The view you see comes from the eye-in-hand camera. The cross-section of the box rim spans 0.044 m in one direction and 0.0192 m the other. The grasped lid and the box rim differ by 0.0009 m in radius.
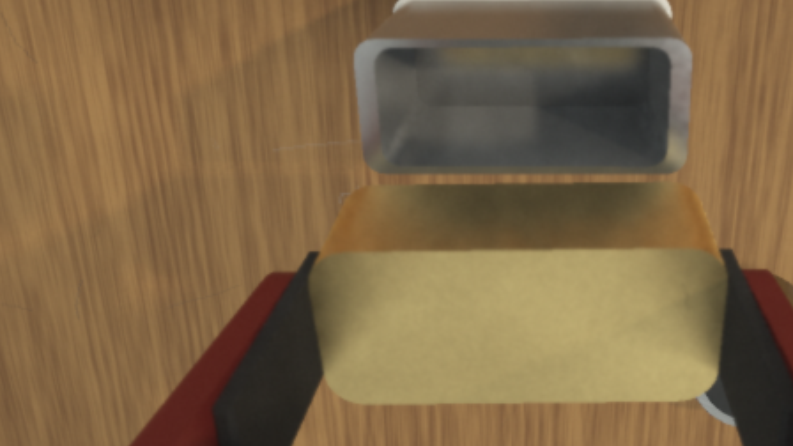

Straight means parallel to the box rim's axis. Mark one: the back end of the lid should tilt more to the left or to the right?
left
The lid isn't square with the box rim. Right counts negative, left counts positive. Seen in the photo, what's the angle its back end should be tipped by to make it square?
2°
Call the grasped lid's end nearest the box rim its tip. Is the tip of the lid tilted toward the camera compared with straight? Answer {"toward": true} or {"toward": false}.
{"toward": true}
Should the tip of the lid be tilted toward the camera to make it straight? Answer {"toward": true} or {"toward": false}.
{"toward": false}
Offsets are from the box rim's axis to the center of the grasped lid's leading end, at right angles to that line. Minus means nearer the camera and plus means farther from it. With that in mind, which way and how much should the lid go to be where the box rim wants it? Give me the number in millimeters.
-20 mm
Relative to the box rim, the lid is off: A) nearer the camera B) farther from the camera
B
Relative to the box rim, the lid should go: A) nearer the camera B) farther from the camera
A
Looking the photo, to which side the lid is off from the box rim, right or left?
Right
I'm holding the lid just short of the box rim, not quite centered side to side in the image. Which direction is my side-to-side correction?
Leftward.
